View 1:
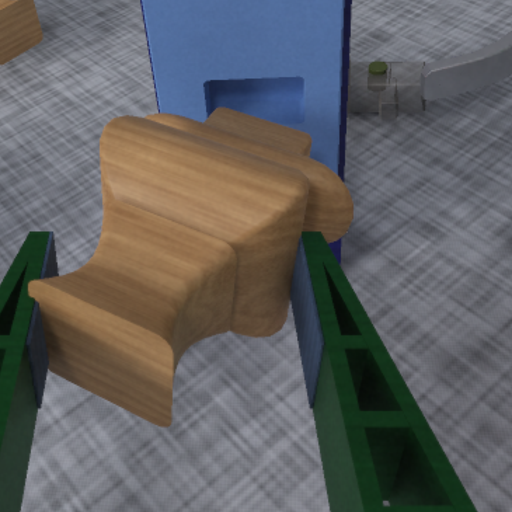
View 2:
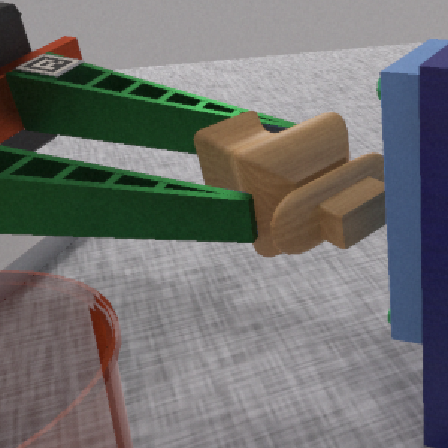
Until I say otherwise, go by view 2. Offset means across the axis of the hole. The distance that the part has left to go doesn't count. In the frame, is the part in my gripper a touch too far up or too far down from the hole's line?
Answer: down
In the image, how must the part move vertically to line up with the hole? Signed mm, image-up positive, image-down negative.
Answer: +2.8 mm
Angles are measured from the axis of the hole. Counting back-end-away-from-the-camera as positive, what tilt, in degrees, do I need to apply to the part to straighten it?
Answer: -18.0 degrees
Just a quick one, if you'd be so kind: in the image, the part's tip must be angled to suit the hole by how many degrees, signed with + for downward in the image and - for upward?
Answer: -14.9°
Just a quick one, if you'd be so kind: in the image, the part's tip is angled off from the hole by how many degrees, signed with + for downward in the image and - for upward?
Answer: +14.9°
